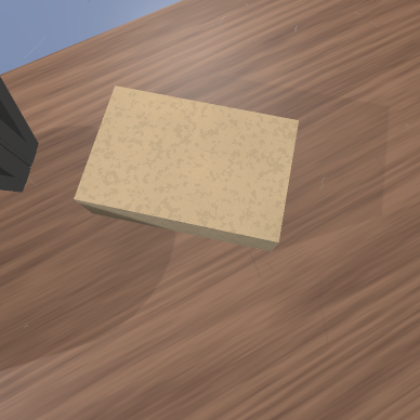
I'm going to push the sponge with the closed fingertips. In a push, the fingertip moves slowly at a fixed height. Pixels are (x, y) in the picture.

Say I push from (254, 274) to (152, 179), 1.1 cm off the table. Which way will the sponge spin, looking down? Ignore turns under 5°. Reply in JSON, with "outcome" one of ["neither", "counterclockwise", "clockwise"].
{"outcome": "clockwise"}
